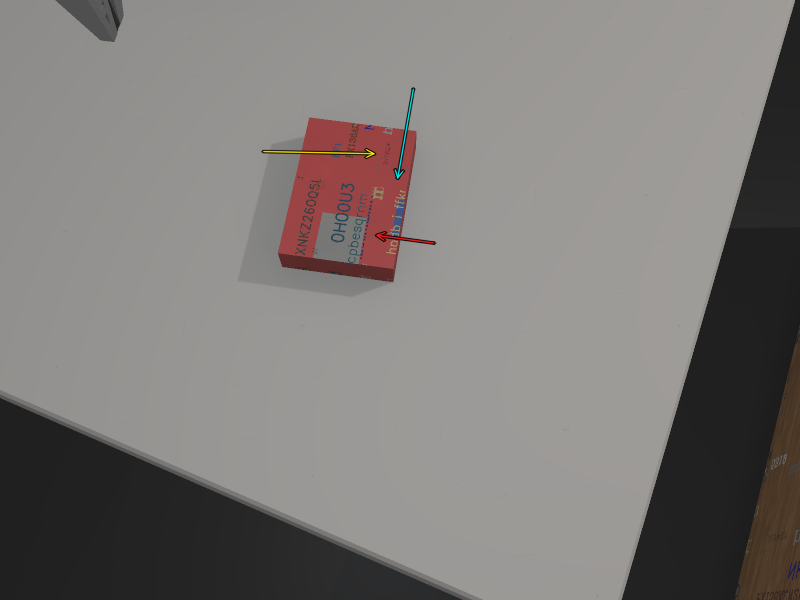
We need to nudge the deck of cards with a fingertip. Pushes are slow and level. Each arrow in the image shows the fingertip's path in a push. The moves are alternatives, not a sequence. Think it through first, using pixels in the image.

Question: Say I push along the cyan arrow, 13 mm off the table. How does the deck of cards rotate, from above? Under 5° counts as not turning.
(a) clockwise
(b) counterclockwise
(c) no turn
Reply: Center of mass: (350, 197)
Path: (413, 88) to (397, 178)
Looking along the push, its line passes 26 mm left of the center of mass.
Pushing on the left turns it clockwise.
Answer: a

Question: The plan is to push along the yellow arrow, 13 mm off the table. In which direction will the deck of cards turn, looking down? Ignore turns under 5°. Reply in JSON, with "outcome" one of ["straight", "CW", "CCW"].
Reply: Center of mass: (350, 197)
Path: (263, 151) to (373, 153)
Looking along the push, its line passes 28 mm left of the center of mass.
Pushing on the left turns it clockwise.
Answer: {"outcome": "CW"}
